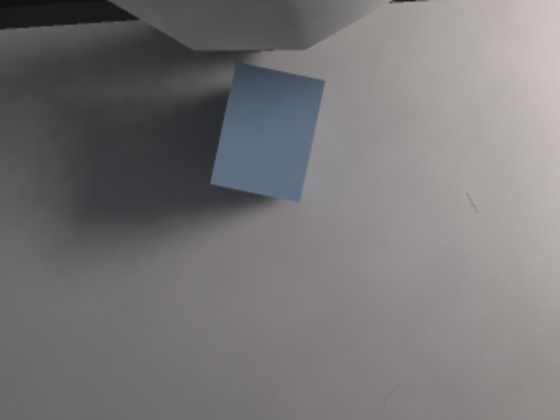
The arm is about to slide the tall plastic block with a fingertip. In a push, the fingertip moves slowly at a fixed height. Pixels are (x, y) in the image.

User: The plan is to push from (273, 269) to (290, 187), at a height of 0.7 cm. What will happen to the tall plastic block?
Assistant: It slides, and turns counterclockwise by about 15° (seen from above).
